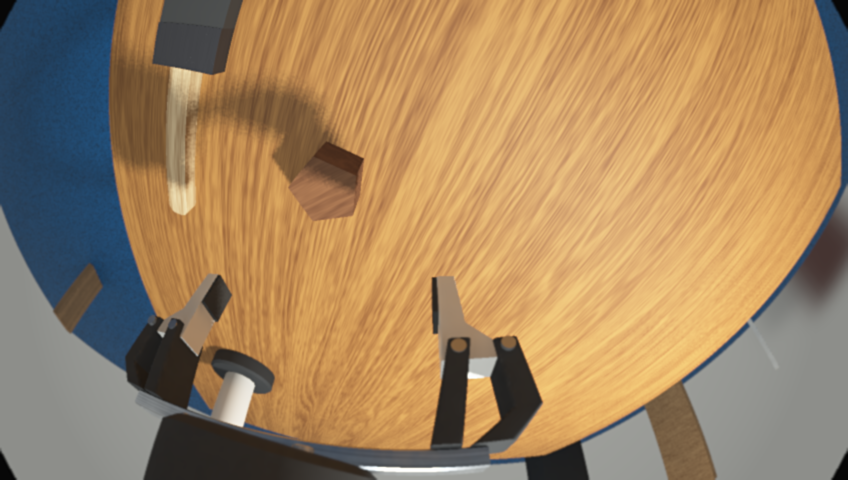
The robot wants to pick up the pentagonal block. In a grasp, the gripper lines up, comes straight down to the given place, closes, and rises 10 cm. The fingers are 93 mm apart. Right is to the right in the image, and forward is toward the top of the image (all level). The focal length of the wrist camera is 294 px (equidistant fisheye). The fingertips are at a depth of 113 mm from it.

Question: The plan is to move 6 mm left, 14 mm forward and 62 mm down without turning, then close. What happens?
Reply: It's held firmly, and lifts cleanly.

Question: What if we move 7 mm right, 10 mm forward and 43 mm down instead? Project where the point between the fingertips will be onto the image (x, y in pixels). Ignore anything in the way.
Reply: (349, 211)

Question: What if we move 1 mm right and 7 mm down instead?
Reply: (323, 276)
